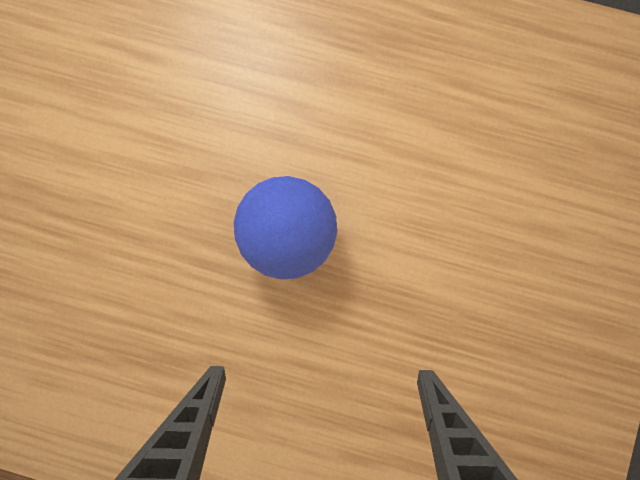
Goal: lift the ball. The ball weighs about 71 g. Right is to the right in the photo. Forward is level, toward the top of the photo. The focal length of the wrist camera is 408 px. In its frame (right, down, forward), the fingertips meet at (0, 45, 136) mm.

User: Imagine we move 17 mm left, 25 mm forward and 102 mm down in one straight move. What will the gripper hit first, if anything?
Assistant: Nothing
